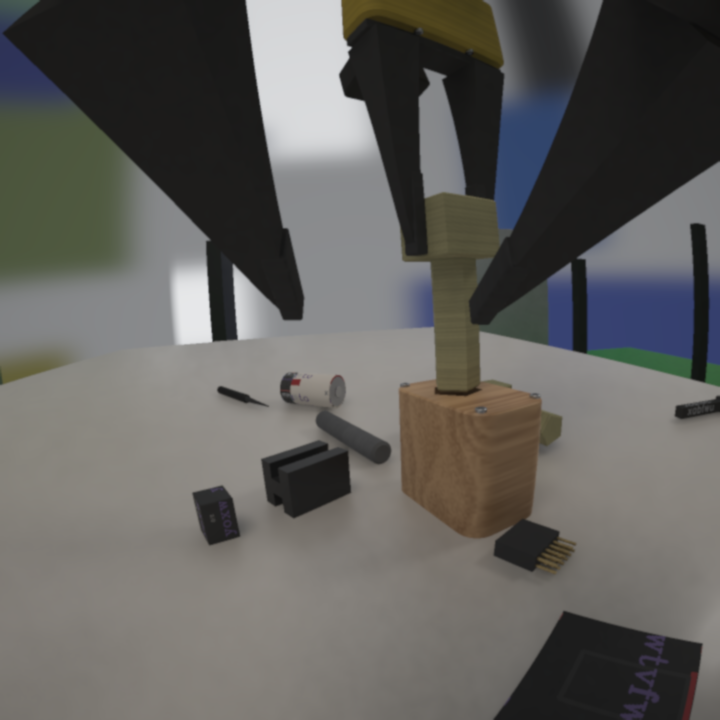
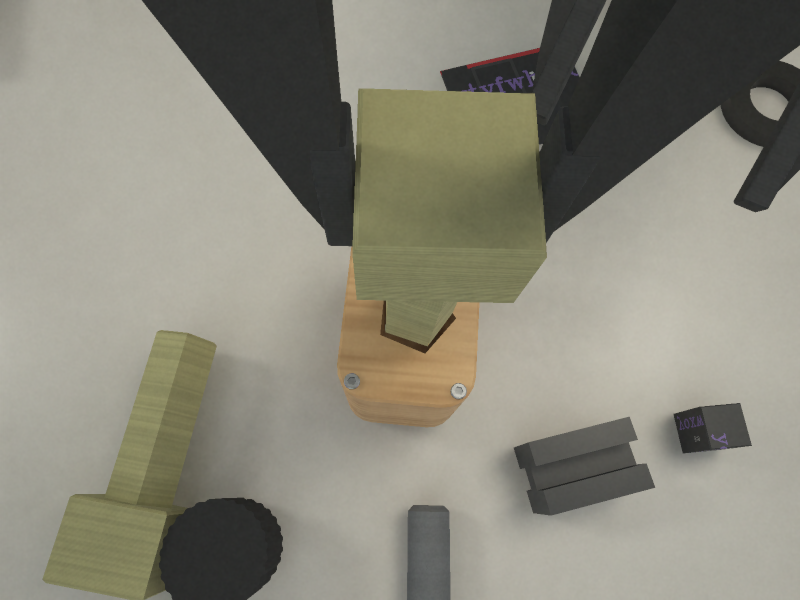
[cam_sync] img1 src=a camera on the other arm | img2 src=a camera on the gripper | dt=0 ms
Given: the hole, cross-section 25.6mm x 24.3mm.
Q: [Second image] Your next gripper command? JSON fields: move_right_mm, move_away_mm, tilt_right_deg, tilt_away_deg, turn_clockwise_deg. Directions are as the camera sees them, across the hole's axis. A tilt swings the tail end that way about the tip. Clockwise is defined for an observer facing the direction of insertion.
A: {"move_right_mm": 0.0, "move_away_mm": -0.2, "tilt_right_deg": -1, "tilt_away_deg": 0, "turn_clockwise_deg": 4}
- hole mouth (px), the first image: (456, 390)
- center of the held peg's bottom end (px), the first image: (456, 387)
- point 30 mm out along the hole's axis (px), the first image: (455, 329)
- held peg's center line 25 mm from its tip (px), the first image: (455, 336)
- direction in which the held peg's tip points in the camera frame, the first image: [0.07, 0.99, 0.16]
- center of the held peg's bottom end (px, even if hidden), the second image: (415, 312)
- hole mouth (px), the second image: (415, 314)
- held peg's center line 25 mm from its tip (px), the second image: (421, 287)
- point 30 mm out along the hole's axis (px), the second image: (421, 283)
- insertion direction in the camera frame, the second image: [-0.02, 0.31, 0.95]
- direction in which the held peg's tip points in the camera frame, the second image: [-0.03, 0.31, 0.95]
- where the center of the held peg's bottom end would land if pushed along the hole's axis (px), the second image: (415, 314)
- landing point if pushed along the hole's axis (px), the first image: (456, 390)
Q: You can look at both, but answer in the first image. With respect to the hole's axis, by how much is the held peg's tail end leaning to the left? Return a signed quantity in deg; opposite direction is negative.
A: 1
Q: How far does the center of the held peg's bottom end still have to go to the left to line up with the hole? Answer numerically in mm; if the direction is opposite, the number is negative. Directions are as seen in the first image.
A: 0.2
